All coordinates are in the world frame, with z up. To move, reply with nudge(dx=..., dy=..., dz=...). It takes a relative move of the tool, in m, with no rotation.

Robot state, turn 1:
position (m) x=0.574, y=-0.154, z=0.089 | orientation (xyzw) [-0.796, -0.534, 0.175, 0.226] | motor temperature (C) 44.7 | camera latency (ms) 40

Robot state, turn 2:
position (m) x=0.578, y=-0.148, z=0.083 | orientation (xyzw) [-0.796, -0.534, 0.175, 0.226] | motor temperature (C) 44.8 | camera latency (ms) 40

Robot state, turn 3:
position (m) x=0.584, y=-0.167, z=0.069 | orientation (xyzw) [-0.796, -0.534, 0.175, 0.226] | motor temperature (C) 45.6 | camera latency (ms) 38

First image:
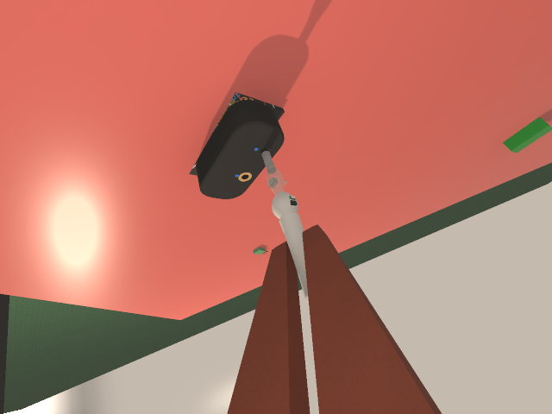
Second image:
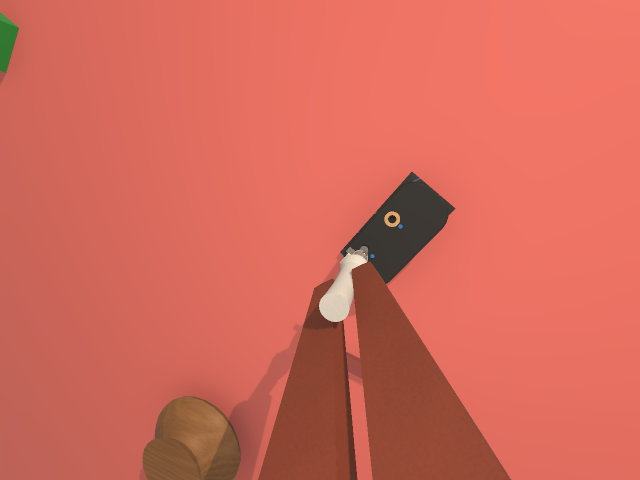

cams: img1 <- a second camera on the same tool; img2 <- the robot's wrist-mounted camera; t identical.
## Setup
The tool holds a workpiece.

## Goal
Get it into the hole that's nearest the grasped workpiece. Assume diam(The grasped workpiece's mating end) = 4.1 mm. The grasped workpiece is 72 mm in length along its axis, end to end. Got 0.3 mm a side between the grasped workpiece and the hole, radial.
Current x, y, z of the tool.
x=0.584, y=-0.167, z=0.069
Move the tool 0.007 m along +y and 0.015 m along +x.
nudge(dx=0.015, dy=0.007, dz=0.000)
